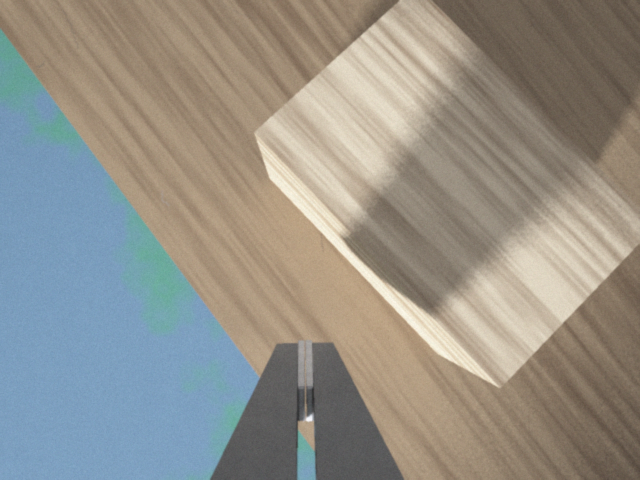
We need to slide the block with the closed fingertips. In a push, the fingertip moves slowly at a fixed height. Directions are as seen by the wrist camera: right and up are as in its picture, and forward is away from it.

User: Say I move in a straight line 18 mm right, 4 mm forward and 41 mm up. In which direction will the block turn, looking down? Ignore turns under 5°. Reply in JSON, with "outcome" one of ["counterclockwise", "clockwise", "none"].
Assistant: {"outcome": "clockwise"}

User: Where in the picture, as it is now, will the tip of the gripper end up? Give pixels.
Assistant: (389, 161)

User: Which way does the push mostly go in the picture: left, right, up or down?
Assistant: up

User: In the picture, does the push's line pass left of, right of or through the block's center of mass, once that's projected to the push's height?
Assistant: Left of it
